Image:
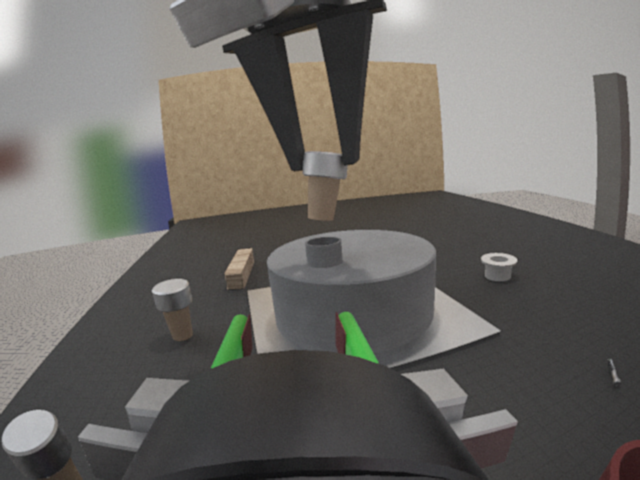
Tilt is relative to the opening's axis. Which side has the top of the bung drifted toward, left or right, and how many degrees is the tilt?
Right, 10.1°

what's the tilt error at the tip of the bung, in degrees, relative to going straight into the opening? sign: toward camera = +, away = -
+4.7°

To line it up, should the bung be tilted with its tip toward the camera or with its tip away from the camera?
Tilt it 4.7° with its tip away from the camera.
